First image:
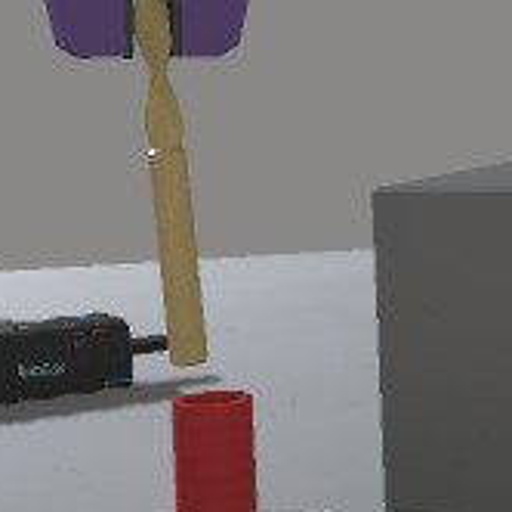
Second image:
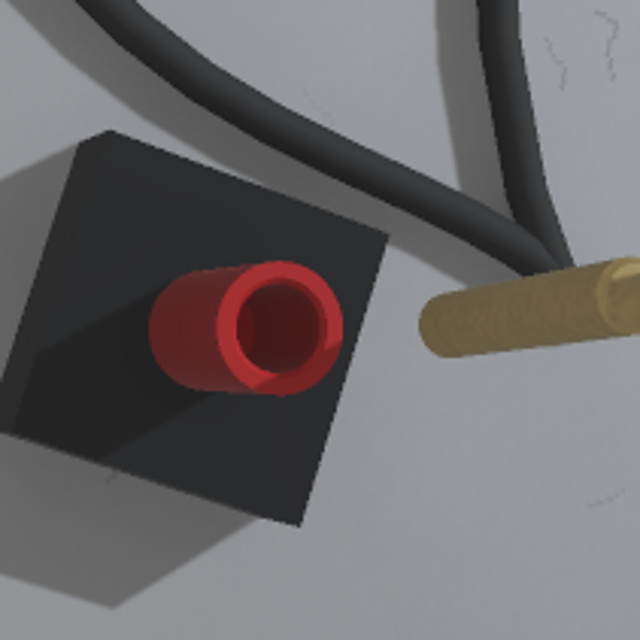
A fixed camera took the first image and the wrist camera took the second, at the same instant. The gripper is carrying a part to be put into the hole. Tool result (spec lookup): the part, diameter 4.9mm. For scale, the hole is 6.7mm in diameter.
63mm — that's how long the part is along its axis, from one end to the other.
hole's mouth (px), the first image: (211, 398)
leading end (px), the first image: (189, 363)
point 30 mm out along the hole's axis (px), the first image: (199, 156)
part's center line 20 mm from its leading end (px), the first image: (173, 210)
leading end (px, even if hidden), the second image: (446, 326)
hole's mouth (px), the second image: (280, 328)
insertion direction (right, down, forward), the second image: [-0.28, 0.04, 0.96]
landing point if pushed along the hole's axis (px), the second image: (433, 326)
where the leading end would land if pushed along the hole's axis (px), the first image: (190, 382)

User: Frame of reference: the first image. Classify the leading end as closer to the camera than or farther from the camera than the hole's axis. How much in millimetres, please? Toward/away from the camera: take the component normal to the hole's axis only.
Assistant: 12 mm farther

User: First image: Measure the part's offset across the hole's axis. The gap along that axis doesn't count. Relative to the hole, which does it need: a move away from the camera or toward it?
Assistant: toward
